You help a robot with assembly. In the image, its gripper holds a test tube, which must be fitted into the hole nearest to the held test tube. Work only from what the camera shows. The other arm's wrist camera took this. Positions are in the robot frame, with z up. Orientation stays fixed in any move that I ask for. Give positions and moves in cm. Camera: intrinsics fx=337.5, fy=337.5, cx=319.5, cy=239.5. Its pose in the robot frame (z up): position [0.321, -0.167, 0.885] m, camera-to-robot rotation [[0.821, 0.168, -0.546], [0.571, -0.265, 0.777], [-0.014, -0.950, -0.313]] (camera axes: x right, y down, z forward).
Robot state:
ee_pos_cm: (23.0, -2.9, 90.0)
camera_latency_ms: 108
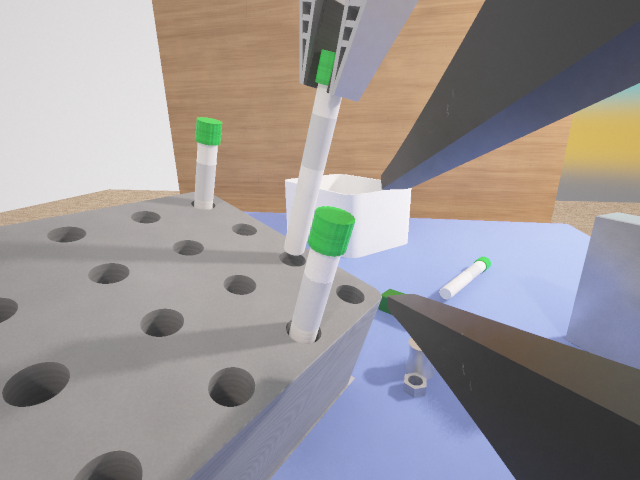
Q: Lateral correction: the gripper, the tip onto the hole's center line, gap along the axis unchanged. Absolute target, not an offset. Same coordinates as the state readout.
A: (23.0, -2.9, 90.0)
